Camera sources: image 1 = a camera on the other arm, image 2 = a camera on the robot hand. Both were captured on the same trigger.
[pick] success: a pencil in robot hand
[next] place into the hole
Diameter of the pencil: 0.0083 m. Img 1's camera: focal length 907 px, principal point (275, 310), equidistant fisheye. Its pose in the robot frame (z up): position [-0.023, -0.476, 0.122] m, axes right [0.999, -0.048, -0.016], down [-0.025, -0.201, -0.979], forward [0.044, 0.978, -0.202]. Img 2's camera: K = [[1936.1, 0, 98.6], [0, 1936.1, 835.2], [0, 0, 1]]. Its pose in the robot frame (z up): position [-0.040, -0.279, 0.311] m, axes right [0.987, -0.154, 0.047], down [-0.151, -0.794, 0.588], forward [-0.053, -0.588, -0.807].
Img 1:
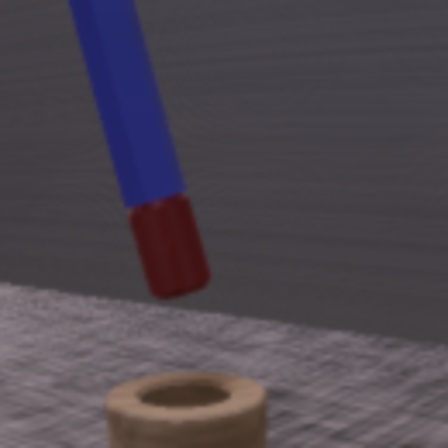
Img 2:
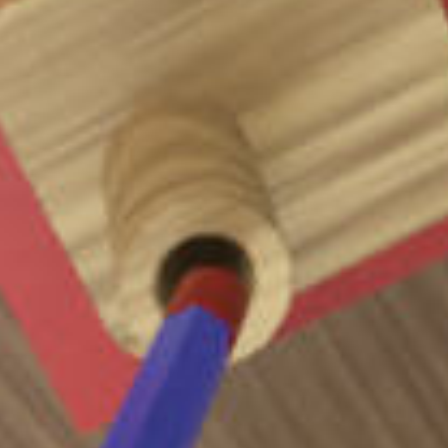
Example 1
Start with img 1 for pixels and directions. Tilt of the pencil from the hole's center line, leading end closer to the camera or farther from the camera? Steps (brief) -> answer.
If it were straight, the pencil would be seen about 80° from end-on
It's seen about 83° from end-on
Its back end leans 83 - 80 = 3° farther from the camera, so its leading end points closer to the camera
=> Closer

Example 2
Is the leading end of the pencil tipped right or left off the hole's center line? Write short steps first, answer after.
Leading end at (183, 292)
30 mm back along its center line: (119, 68)
If it were straight, that would be at (176, 58)
The difference has a component of 57.5 px left
At about 7.87 px/mm, that's 57.5 / 7.87 = 7.3 mm
Its back end leans asin(7.3 / 30) = 14° that way, so its leading end points right
=> Right
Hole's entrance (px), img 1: (185, 392)
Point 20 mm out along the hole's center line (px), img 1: (179, 238)
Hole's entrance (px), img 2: (206, 285)
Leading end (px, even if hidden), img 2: (213, 299)
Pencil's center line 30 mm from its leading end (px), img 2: (166, 407)
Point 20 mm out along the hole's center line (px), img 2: (223, 351)
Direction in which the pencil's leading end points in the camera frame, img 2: [0.20, -0.58, 0.79]
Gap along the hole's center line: 12.5 mm
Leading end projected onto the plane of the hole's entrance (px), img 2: (203, 260)
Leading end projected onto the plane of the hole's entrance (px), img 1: (186, 385)
